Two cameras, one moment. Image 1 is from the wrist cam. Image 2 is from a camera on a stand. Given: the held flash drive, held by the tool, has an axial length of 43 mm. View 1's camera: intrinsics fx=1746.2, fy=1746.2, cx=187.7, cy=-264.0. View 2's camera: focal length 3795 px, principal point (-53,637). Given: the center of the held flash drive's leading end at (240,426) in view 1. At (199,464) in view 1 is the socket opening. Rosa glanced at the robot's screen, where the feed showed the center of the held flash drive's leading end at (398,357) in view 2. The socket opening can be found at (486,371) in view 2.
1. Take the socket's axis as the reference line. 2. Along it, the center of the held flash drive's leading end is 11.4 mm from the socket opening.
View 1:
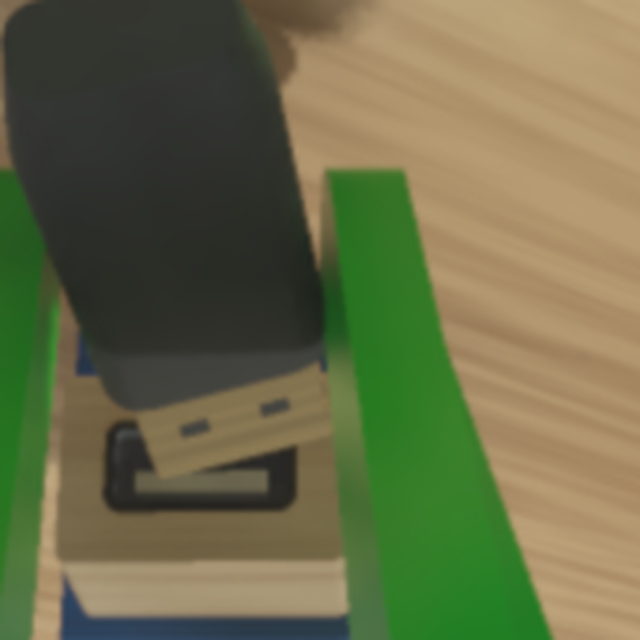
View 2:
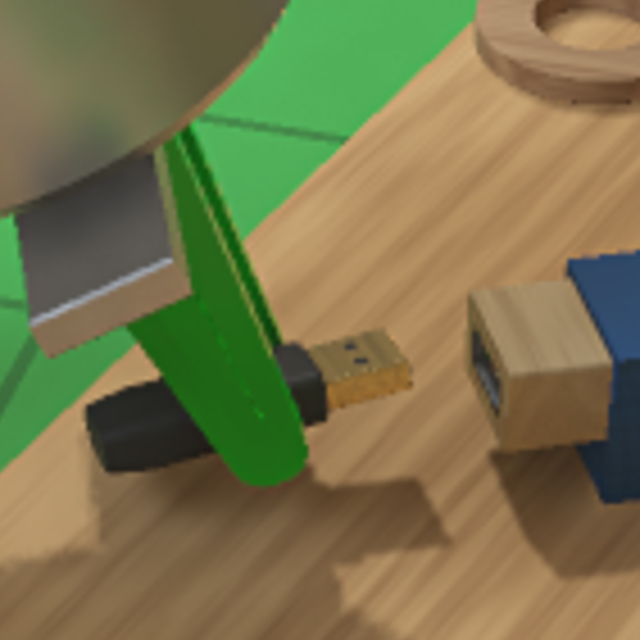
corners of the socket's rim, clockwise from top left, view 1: (116,431), (285,429), (286,499), (113,501)
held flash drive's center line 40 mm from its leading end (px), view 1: (129,64)
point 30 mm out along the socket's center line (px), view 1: (153,297)
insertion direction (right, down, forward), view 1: [0.10, 0.65, 0.76]
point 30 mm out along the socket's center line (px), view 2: (270,398)
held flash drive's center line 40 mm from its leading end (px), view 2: (116,434)
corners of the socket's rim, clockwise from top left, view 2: (475,329), (500,383), (497,412), (473,359)
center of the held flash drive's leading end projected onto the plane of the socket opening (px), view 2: (479,347)
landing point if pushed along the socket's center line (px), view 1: (252,482)
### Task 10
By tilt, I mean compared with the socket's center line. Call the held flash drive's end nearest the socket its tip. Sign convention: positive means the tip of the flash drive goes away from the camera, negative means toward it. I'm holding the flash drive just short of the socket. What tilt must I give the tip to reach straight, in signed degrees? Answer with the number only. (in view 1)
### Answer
7.9
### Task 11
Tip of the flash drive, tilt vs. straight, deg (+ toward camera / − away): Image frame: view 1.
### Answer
7.9°
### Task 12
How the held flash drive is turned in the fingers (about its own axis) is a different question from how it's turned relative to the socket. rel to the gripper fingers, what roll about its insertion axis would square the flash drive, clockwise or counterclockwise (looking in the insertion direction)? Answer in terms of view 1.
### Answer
clockwise
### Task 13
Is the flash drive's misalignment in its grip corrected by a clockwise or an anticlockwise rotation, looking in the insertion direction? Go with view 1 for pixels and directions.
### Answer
Clockwise
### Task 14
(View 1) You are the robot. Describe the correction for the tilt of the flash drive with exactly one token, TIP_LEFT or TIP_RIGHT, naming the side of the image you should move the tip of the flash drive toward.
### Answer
TIP_LEFT
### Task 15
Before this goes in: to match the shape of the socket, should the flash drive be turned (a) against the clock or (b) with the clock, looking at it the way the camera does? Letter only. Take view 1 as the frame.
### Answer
b
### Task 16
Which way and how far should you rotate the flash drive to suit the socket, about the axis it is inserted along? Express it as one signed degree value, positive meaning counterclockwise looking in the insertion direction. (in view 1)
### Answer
-12.7°
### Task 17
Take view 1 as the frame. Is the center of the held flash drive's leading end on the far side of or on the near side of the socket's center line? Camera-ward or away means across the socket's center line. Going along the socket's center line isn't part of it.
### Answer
near side
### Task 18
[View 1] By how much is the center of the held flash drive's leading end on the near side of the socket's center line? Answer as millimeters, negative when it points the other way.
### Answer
+2
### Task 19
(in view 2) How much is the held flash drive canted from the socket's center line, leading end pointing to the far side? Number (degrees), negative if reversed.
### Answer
-1.1
